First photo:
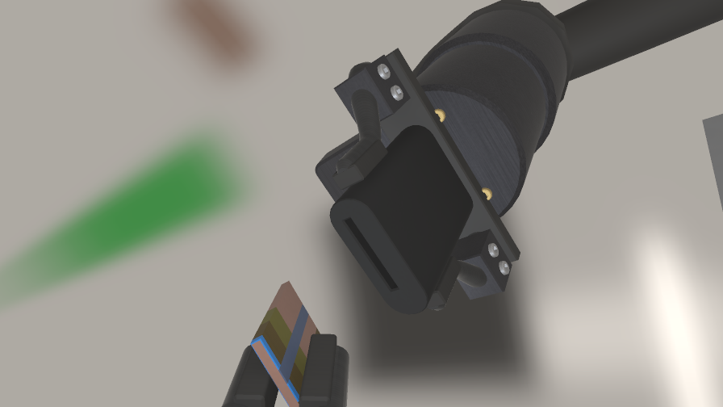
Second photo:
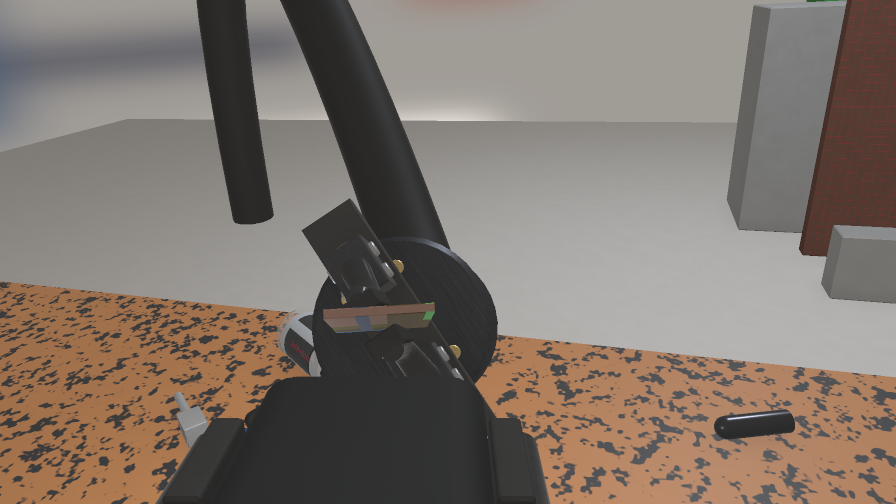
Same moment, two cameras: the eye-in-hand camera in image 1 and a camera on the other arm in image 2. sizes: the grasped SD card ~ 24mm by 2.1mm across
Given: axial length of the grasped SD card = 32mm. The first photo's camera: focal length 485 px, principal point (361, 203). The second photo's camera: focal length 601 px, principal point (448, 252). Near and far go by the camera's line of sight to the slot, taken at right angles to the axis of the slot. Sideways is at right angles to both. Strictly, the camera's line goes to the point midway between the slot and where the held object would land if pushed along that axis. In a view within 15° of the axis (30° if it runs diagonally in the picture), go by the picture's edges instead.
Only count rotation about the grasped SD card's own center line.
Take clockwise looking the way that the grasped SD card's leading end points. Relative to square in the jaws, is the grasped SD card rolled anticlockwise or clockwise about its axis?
anticlockwise
